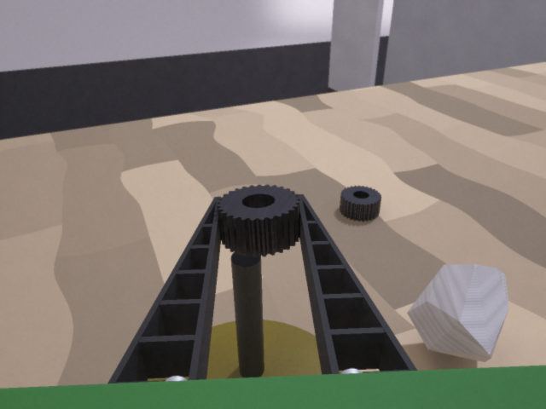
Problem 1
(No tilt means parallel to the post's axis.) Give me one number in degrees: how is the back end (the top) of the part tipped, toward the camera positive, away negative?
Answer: -5°

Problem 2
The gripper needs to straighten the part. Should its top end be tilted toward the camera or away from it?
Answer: toward

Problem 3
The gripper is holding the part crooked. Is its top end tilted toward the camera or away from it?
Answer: away

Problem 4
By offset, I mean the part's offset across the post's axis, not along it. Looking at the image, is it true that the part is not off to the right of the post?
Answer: No

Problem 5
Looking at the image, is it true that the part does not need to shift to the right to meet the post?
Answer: Yes

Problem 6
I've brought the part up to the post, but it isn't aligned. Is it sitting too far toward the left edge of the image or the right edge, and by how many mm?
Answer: The right edge, 6 mm

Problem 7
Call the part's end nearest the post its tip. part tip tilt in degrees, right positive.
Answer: 2

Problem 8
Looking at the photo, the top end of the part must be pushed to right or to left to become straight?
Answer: right

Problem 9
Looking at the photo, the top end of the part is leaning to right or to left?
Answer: left
